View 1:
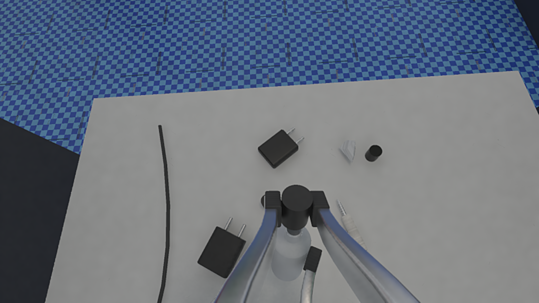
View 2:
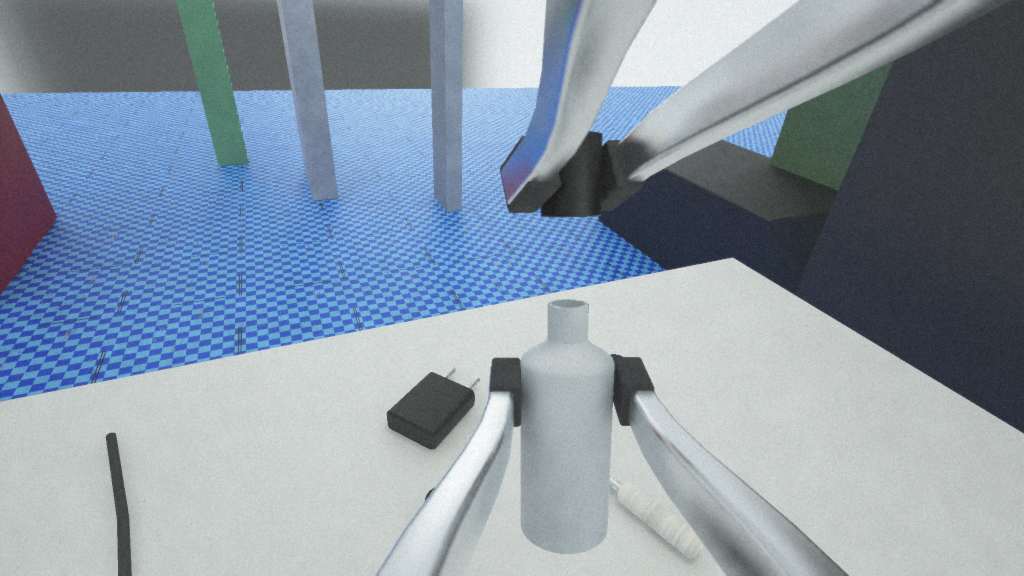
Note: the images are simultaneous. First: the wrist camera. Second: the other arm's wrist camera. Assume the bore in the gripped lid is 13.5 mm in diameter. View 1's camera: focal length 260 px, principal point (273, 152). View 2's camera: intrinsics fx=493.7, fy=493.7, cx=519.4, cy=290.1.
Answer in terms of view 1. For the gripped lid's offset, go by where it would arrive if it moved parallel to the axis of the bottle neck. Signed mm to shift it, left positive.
-1 mm
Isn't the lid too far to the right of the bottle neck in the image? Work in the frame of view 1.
No
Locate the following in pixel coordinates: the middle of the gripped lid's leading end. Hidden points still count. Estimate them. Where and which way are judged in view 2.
(570, 216)
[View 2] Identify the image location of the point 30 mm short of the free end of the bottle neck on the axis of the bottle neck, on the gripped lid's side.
(570, 197)
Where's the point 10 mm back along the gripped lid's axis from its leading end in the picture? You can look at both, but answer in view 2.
(570, 178)
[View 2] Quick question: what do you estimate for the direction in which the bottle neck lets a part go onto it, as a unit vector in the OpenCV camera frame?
[0.00, 0.98, 0.20]
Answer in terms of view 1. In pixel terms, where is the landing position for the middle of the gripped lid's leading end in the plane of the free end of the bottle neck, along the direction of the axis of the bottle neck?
(290, 235)
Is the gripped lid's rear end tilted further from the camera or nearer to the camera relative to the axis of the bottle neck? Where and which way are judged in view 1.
further
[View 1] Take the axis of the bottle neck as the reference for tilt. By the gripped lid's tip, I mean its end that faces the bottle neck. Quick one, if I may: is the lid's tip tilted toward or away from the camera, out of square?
Toward
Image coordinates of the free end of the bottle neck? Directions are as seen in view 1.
(294, 228)
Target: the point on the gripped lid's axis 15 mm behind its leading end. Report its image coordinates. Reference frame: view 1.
(296, 203)
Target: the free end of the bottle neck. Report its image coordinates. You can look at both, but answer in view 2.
(568, 303)
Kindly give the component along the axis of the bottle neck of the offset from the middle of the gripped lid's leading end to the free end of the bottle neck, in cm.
2.5
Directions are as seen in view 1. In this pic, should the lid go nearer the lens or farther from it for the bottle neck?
Farther
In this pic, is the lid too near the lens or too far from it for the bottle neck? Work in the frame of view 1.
Too near
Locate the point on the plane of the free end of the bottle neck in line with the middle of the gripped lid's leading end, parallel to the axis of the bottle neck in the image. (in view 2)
(568, 307)
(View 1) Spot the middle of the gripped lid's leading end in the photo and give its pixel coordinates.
(293, 217)
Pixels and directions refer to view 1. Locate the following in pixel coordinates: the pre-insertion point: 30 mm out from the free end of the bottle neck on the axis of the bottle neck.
(298, 205)
